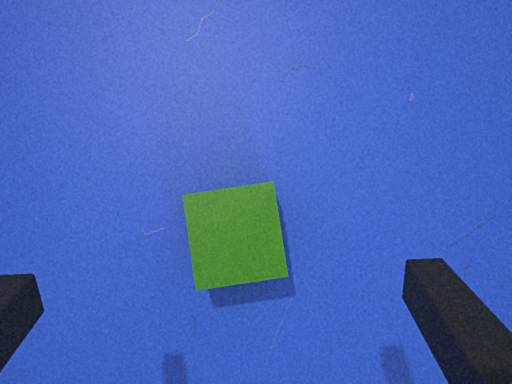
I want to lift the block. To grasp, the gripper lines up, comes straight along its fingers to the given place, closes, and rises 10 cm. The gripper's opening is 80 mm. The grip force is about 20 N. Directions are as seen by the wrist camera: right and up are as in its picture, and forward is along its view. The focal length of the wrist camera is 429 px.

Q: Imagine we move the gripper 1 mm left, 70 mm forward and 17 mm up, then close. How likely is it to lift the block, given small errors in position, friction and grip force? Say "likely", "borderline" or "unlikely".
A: borderline
